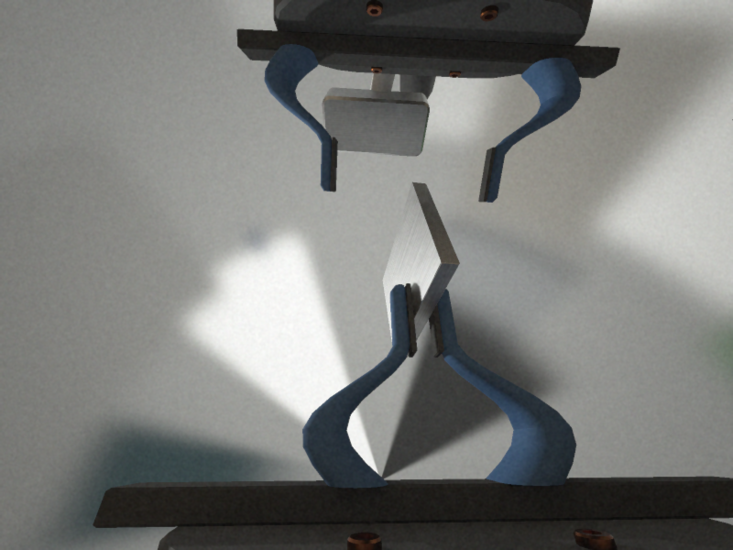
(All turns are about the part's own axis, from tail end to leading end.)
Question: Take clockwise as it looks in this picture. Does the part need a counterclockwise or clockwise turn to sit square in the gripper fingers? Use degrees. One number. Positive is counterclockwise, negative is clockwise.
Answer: 7
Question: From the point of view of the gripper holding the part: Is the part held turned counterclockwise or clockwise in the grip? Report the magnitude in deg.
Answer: Clockwise, 7 degrees
